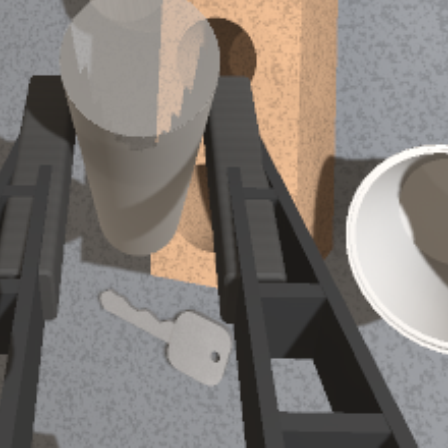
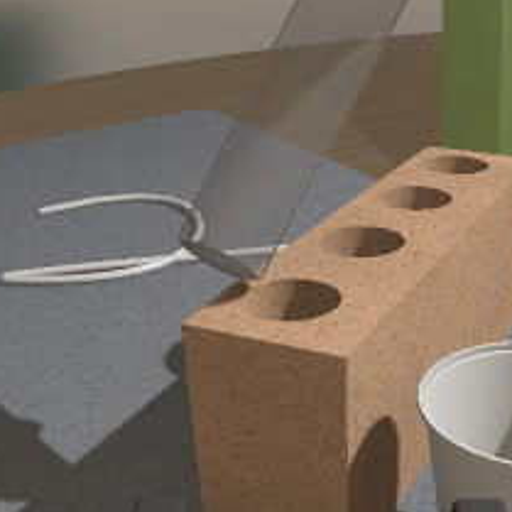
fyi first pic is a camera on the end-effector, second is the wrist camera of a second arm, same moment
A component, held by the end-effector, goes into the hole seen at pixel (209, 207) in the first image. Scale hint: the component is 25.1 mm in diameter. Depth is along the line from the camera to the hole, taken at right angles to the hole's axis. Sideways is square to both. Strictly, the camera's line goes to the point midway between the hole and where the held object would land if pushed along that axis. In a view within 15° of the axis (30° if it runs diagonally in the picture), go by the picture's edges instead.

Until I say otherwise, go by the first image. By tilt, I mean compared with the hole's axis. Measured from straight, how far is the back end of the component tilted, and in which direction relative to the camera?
30°, toward the camera

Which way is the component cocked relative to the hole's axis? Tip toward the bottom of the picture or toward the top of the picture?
Down

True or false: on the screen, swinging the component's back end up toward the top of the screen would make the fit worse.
True

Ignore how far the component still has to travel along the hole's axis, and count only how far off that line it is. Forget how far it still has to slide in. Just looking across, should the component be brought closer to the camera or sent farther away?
closer

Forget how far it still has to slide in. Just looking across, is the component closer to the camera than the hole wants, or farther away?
farther away
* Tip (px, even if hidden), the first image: [139, 213]
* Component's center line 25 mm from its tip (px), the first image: [139, 196]
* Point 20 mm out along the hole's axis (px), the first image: [188, 220]
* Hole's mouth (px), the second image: [291, 299]
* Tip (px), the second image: [218, 259]
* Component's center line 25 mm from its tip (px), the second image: [260, 175]
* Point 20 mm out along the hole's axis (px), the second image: [287, 227]
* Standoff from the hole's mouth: 9 mm
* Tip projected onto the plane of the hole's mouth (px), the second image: [221, 291]
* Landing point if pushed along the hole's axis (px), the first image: [150, 207]

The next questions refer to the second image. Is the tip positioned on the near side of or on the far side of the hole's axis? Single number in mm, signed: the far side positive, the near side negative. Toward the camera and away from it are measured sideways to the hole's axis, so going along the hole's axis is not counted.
8
